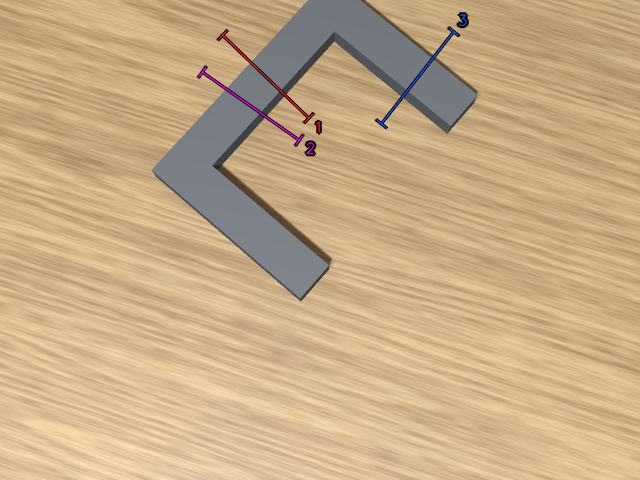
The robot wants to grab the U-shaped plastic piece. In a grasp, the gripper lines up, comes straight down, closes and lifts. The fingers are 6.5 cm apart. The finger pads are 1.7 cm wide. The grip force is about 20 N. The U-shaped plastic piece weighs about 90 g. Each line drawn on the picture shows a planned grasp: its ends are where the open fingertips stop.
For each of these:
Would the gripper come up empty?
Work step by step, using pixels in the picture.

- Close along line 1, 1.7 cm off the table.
Open fingertips: (222, 35) and (308, 118)
Way in: clear.
Between the pads: nothing. They close 0.3 cm short of it.
Answer: Yes
